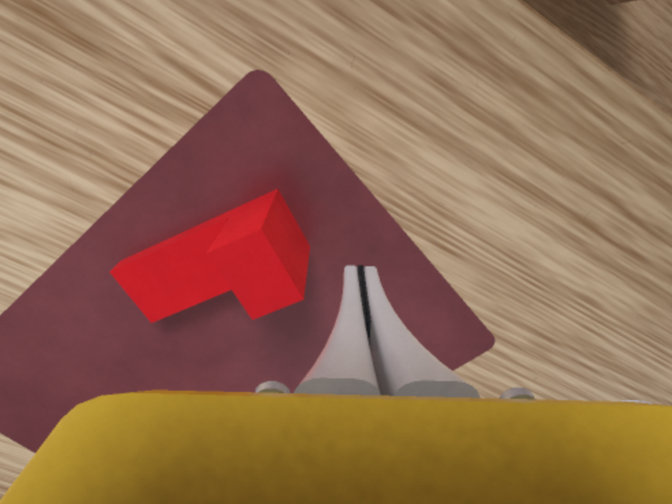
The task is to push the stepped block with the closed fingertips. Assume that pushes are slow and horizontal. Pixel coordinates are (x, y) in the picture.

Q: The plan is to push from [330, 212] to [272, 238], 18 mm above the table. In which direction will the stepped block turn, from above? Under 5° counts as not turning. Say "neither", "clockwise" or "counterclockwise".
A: neither
